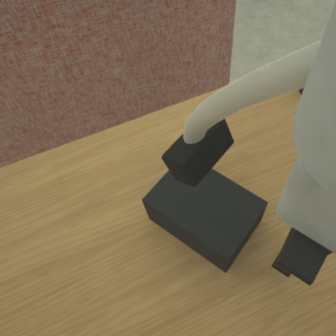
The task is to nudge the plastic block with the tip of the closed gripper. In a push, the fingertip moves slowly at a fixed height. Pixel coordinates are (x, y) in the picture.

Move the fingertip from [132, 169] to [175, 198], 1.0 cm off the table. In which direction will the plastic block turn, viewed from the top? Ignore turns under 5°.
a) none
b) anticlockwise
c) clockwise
a
